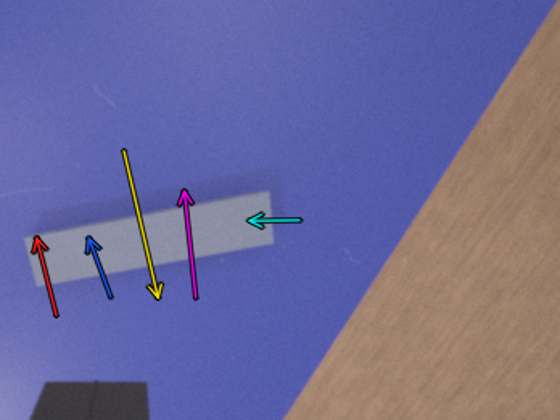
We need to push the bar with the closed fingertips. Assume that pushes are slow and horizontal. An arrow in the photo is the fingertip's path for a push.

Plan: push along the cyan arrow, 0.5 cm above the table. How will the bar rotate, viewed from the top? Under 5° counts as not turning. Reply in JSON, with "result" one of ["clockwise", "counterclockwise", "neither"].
{"result": "neither"}
